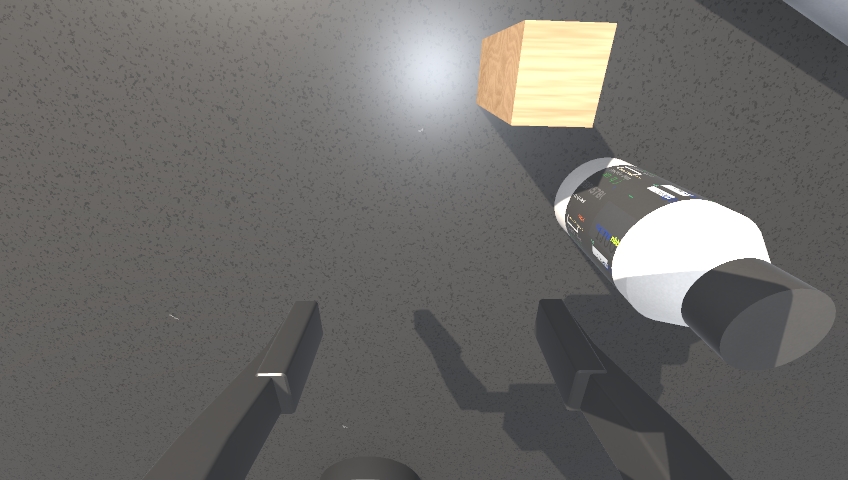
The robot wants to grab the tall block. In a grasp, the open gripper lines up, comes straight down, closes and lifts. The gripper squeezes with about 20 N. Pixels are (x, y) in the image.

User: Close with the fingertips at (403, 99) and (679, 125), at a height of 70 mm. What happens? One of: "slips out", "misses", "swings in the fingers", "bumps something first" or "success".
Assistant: misses
